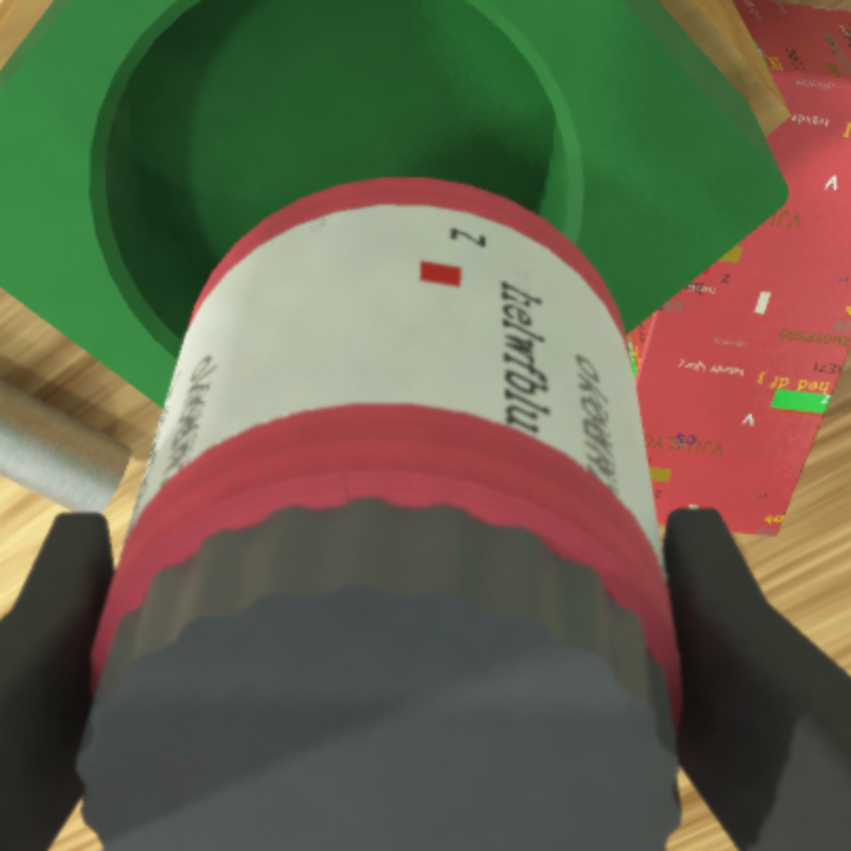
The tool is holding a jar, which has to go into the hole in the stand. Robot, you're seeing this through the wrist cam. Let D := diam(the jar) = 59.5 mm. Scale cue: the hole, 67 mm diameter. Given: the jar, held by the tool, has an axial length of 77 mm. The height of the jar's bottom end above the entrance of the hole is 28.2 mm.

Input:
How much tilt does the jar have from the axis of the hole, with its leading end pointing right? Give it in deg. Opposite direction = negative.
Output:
2
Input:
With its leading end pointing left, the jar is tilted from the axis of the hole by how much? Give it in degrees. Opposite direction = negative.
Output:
-2
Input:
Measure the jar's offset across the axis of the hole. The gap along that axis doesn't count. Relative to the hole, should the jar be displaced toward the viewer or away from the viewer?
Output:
Toward the viewer
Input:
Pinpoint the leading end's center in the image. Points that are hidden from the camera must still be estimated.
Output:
[406, 383]
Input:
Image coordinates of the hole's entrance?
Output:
[336, 210]
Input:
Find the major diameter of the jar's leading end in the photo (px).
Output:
413 px
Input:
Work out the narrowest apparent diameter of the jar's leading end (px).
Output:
357 px
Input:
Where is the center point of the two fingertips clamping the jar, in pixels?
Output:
[387, 591]
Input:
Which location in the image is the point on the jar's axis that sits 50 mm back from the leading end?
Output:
[389, 626]
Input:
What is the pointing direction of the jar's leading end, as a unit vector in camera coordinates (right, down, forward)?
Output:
[0.05, -0.66, 0.75]
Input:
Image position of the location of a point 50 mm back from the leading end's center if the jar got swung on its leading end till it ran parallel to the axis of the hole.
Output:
[407, 629]
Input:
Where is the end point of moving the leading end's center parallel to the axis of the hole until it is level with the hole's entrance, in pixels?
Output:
[405, 282]
